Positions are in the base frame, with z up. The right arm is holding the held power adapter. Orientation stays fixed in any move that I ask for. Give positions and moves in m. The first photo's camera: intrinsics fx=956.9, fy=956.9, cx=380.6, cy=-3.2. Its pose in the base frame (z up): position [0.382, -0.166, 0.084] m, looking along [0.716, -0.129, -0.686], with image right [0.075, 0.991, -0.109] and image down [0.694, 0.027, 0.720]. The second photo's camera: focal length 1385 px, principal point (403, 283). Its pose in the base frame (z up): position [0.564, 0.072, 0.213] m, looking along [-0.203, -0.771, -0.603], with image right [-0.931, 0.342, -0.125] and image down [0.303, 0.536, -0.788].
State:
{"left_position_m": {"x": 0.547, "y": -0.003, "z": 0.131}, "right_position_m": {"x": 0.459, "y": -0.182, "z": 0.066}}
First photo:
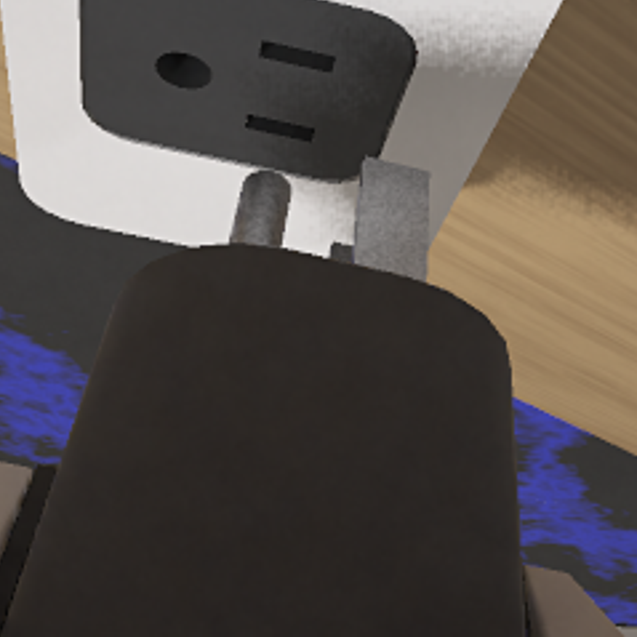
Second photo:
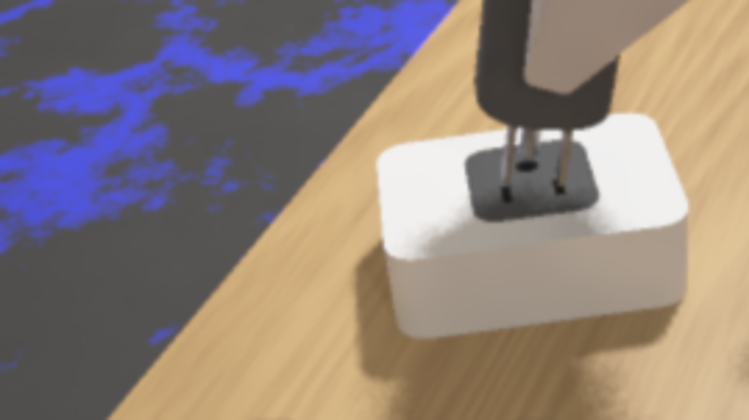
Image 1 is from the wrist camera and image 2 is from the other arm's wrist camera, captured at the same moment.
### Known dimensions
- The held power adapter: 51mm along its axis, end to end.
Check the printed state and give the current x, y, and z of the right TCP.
{"x": 0.459, "y": -0.182, "z": 0.066}

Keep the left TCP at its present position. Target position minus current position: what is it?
{"x": 0.000, "y": 0.000, "z": 0.000}
